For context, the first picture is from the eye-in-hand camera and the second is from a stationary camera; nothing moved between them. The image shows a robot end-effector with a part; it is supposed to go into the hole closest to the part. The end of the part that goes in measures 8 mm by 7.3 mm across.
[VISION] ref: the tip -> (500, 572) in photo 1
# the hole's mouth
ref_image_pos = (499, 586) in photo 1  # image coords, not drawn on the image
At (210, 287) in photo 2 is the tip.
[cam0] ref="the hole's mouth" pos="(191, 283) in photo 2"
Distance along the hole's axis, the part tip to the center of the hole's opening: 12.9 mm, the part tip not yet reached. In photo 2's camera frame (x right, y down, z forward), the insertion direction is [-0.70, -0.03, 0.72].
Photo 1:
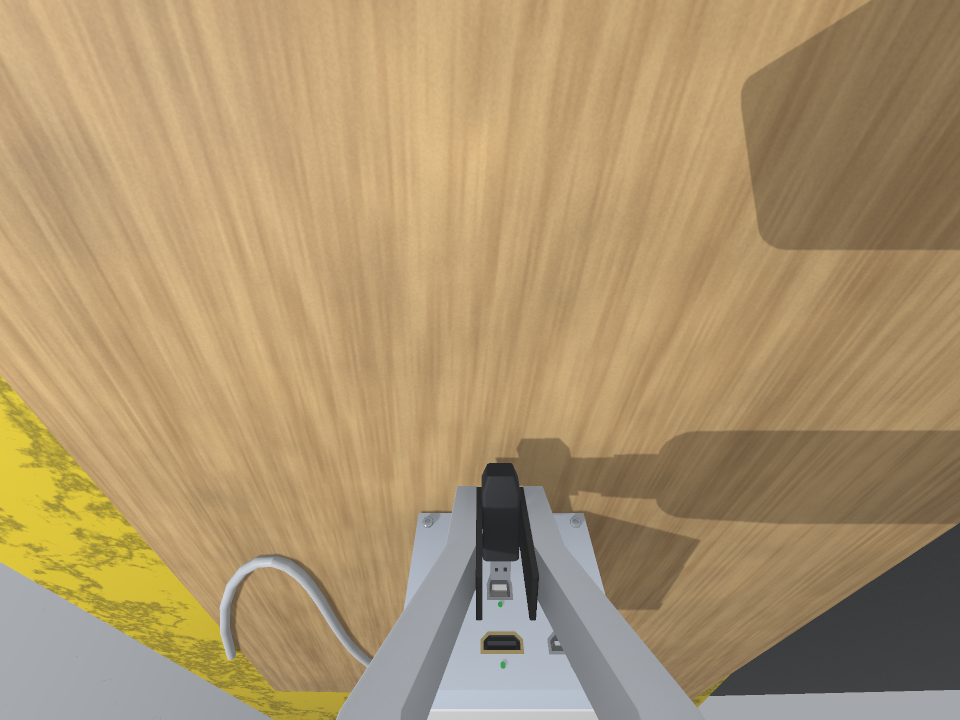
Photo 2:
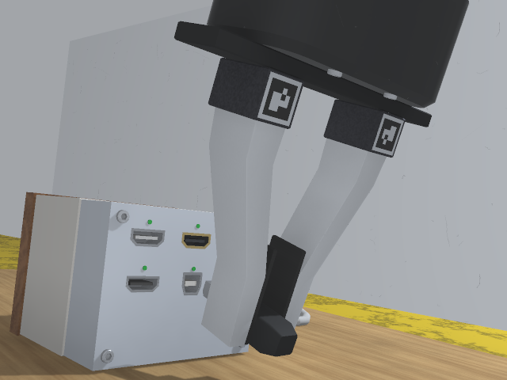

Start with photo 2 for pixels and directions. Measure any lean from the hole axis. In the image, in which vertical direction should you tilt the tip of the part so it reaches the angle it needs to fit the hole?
Down
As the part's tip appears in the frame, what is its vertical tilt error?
Tip tilted up
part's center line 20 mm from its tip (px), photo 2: (238, 309)
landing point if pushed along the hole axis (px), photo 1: (499, 586)
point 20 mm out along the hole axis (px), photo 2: (220, 290)
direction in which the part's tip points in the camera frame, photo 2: [-0.65, -0.33, 0.69]
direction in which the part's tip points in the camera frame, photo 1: [0.02, 0.96, 0.28]
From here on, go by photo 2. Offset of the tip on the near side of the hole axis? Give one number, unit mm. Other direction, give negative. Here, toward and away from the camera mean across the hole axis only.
0
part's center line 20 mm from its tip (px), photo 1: (500, 533)
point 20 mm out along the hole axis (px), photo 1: (501, 563)
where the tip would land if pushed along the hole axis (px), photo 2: (192, 283)
